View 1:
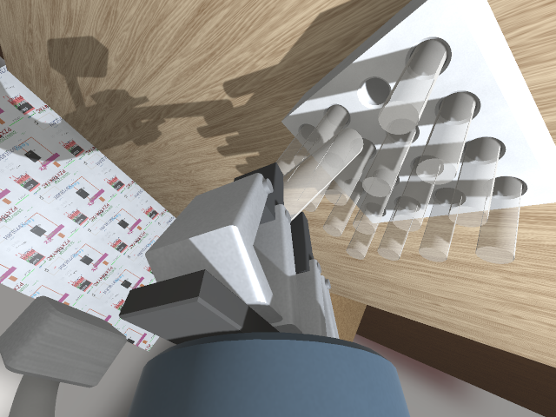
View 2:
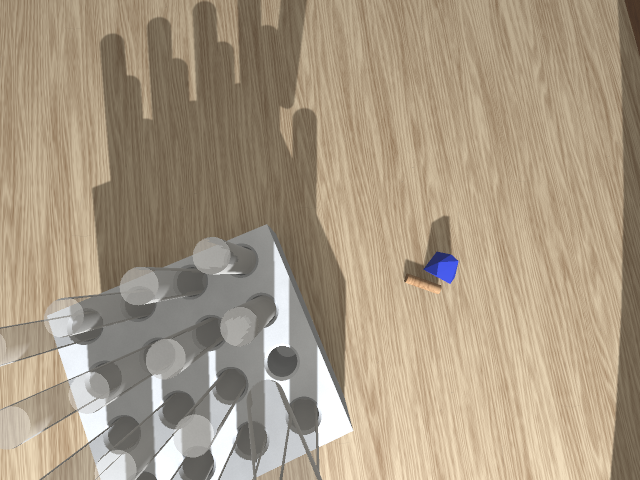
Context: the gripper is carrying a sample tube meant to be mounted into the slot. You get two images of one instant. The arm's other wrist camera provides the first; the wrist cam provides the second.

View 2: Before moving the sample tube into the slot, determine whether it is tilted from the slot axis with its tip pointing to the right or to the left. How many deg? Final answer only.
left, 14°
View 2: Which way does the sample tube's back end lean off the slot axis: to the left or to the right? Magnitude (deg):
right, 14°
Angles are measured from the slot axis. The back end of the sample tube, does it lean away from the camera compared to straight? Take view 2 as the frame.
No
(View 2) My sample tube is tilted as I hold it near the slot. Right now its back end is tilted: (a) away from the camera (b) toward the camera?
b
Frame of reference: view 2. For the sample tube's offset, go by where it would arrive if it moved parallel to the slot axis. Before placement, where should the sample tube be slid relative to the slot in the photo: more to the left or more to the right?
It should be slid more to the right.
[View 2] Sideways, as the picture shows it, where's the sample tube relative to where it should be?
Too far left
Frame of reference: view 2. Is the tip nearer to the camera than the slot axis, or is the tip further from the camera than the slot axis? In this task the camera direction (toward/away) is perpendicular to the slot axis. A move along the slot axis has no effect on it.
further
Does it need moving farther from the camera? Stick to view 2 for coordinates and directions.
No.
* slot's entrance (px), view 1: [374, 93]
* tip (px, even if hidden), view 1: [349, 142]
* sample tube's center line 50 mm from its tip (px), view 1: [310, 176]
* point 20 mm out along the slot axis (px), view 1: [365, 107]
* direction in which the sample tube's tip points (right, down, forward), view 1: [0.61, -0.55, 0.57]
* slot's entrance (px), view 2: [282, 362]
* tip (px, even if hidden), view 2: [265, 398]
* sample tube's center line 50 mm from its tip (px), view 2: [279, 452]
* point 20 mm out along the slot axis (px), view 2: [278, 371]
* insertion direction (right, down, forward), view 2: [-0.03, 0.11, 0.99]
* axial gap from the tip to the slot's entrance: 57.6 mm
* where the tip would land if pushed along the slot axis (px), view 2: [278, 364]
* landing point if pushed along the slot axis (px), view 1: [377, 96]
